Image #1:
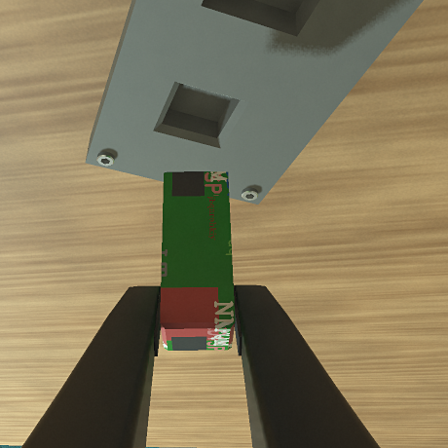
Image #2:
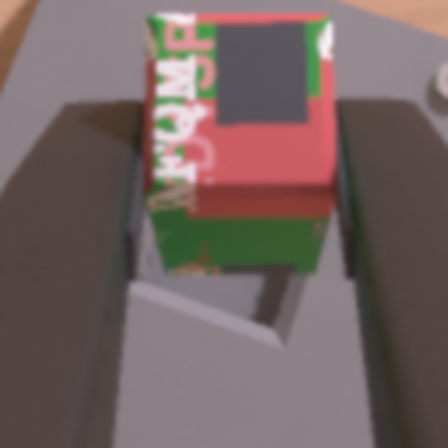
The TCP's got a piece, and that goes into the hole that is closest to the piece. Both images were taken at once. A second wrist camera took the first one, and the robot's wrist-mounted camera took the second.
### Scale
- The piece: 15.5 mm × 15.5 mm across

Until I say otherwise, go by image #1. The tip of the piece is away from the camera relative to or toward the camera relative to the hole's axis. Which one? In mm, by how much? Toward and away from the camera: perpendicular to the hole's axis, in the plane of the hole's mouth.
toward, 0.5 mm
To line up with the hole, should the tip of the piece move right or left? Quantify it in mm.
left, 0.2 mm
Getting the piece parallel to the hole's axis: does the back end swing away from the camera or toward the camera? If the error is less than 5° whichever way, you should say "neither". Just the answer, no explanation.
neither
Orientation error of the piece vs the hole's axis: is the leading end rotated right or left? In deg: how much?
left, 3°
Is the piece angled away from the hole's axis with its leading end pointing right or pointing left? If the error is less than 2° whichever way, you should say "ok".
left
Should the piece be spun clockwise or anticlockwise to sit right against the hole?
clockwise
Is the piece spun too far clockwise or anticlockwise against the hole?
anticlockwise
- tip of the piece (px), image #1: [195, 187]
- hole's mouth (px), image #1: [199, 117]
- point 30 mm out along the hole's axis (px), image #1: [194, 207]
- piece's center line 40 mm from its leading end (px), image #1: [197, 339]
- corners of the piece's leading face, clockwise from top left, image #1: [167, 171], [223, 171], [221, 201], [170, 202]
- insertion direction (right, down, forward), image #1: [0.06, -0.83, 0.55]
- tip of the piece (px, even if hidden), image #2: [239, 202]
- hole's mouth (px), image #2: [230, 235]
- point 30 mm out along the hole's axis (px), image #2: [244, 187]
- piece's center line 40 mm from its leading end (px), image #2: [239, 100]
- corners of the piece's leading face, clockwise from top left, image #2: [176, 140], [302, 139], [305, 267], [175, 267]
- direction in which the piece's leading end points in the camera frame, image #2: [0.02, 0.39, 0.92]
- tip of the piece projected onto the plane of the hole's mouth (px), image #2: [228, 239]
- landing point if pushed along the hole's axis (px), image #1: [200, 116]
